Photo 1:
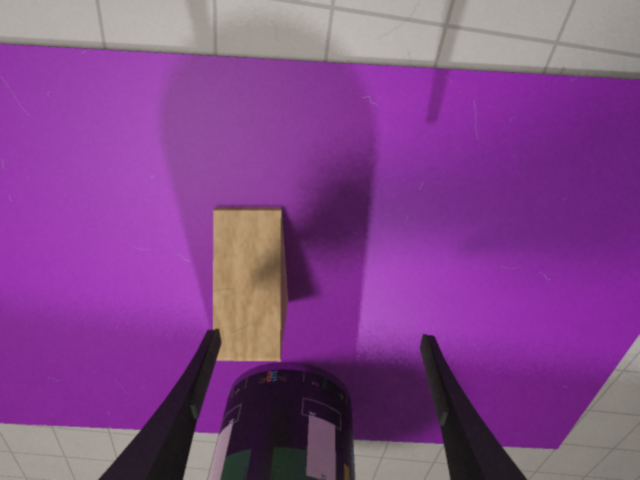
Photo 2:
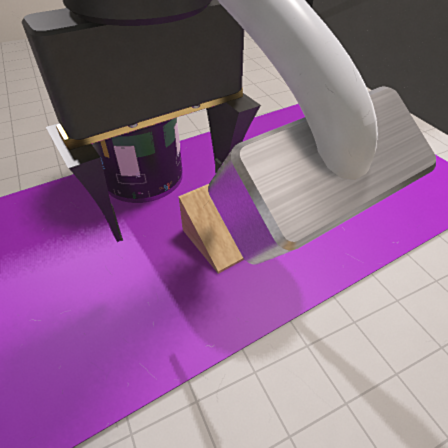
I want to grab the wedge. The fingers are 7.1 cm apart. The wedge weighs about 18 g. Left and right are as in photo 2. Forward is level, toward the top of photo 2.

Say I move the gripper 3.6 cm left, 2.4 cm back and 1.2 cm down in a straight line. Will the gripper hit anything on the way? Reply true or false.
false
